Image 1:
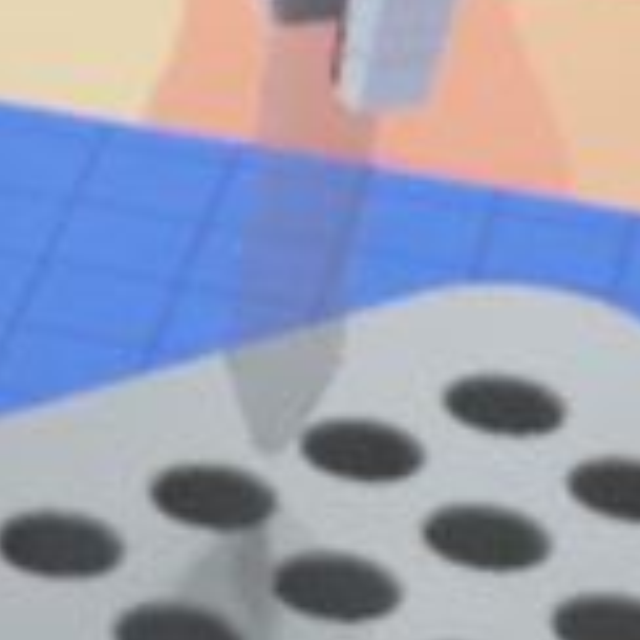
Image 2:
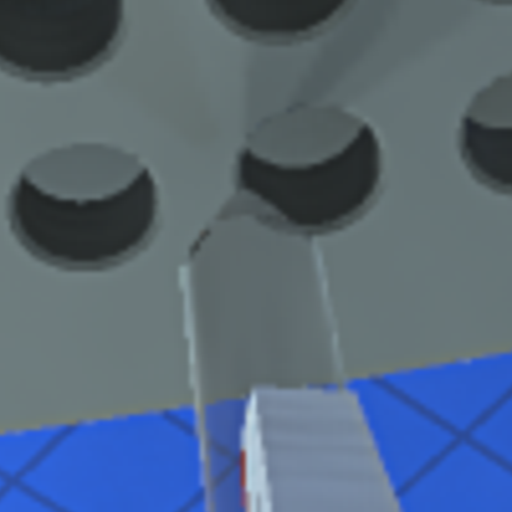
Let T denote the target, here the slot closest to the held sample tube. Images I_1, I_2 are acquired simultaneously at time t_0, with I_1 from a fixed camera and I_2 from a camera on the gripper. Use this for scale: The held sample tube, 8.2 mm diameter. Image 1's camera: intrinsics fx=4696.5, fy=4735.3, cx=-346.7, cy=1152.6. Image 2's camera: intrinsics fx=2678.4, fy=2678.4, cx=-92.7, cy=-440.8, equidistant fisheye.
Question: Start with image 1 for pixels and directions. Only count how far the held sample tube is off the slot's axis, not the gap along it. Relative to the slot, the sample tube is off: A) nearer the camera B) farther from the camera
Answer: B

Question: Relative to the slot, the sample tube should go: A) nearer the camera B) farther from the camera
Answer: A

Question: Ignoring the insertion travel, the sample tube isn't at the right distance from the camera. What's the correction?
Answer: Bring it closer to the camera.

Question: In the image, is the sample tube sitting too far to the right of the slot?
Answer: Yes

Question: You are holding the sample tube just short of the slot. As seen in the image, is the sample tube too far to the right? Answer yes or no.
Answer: Yes

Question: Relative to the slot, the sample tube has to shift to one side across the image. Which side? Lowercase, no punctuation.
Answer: left
